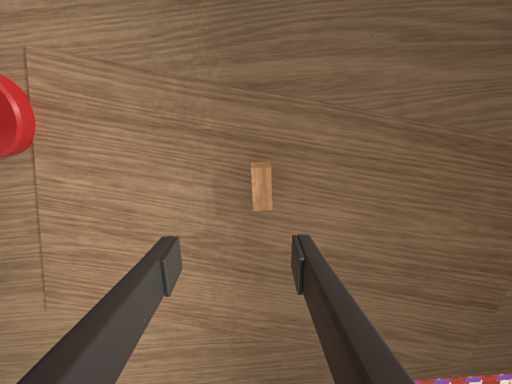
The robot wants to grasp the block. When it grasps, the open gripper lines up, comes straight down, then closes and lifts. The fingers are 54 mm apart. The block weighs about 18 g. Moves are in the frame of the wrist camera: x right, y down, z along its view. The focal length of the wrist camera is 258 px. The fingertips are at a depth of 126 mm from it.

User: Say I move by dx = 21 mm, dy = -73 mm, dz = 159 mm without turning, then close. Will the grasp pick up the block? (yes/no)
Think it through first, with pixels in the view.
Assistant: Open fingertips: (241, 152) and (290, 152)
Their height above the table: 7 mm
Way in: clear.
Between the pads: nothing. They close 3 mm to the side of it.
Answer: no
